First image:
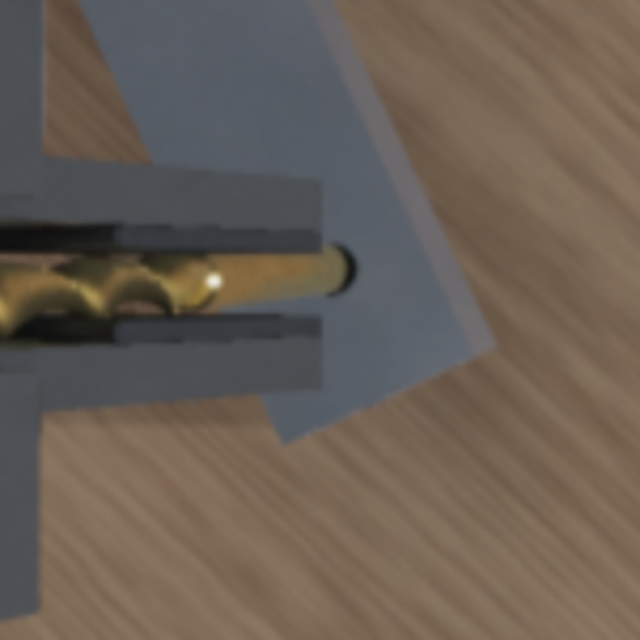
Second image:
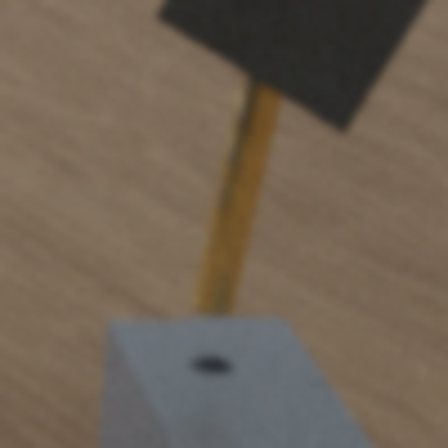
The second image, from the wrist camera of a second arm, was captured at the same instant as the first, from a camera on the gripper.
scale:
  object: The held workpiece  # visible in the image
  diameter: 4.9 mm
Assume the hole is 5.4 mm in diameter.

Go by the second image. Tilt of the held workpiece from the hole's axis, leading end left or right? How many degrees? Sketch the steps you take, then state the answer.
Leading end at [211, 310]
20 mm back along its center line: [249, 144]
If it were straight, that would be at [225, 142]
The difference has a component of 24.3 px right
At about 9.04 px/mm, that's 24.3 / 9.04 = 2.7 mm
Its back end leans asin(2.7 / 20) = 8° that way, so its leading end points left
=> left, 8°
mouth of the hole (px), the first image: [331, 269]
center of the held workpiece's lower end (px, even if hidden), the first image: [323, 268]
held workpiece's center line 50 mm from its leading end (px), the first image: [73, 293]
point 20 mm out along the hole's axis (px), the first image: [284, 267]
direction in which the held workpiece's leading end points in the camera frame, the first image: [0.27, -0.02, 0.96]
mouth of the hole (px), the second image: [212, 365]
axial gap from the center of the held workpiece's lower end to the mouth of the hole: 6.7 mm
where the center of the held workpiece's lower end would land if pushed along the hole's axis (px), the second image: [206, 364]
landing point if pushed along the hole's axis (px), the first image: [337, 269]
